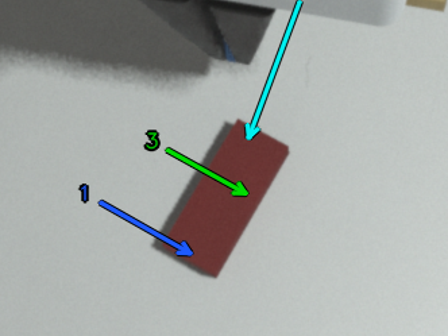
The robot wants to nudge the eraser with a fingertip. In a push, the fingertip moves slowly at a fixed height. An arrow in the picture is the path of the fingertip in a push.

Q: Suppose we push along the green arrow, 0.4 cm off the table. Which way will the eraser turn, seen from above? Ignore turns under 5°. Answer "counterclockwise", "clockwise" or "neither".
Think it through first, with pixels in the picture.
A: The push goes from [167, 150] to [245, 193].
In the picture, it goes mostly right.
The center of mass is at [227, 198].
The push's line passes above the center of mass.
Pushing right, above the center of mass, turns it clockwise.
Answer: clockwise
